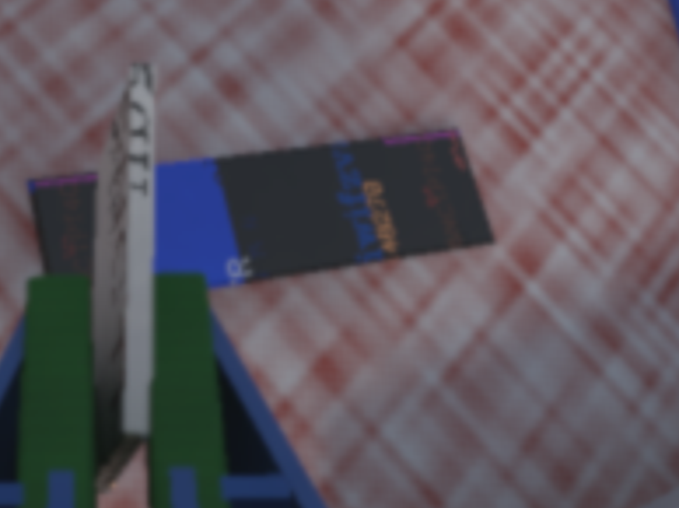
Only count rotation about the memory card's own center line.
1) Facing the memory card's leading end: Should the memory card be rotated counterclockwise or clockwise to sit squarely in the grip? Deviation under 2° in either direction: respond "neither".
clockwise
